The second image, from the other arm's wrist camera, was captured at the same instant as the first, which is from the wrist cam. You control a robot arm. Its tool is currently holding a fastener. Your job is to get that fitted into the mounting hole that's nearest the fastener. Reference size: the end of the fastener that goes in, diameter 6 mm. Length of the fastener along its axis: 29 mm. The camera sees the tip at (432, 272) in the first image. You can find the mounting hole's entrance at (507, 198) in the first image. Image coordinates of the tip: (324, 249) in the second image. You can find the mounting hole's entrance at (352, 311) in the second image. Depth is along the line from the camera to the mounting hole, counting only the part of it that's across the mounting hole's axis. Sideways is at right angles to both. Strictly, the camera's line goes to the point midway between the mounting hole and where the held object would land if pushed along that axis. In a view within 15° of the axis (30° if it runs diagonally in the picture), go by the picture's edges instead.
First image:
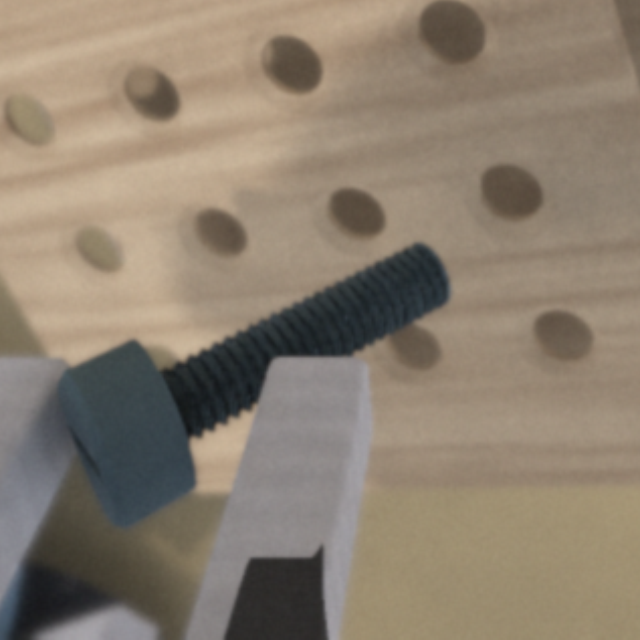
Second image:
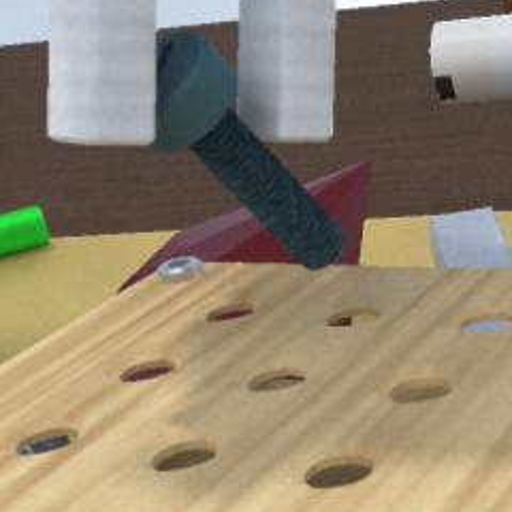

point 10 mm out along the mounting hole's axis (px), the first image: (476, 266)
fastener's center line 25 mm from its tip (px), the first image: (142, 423)
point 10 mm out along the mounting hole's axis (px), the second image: (337, 227)
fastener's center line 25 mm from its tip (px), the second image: (181, 99)
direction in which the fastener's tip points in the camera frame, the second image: [0.51, 0.59, 0.62]
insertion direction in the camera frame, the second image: [0.15, 0.94, 0.30]
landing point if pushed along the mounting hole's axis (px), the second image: (338, 327)
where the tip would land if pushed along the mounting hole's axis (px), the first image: (464, 212)
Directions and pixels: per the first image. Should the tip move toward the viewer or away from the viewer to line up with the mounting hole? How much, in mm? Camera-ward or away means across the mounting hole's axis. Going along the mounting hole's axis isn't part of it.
toward, 3.7 mm
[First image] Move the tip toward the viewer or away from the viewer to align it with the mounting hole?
toward
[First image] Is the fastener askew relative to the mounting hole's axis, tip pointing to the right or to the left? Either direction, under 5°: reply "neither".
right
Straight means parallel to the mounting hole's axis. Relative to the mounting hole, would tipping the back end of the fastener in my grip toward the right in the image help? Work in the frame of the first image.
Yes
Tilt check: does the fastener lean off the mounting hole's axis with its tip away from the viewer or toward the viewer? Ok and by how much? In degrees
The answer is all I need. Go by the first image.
toward, 16°
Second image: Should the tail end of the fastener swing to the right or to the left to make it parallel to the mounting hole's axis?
right
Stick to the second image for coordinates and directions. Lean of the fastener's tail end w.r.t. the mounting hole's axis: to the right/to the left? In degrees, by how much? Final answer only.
left, 26°
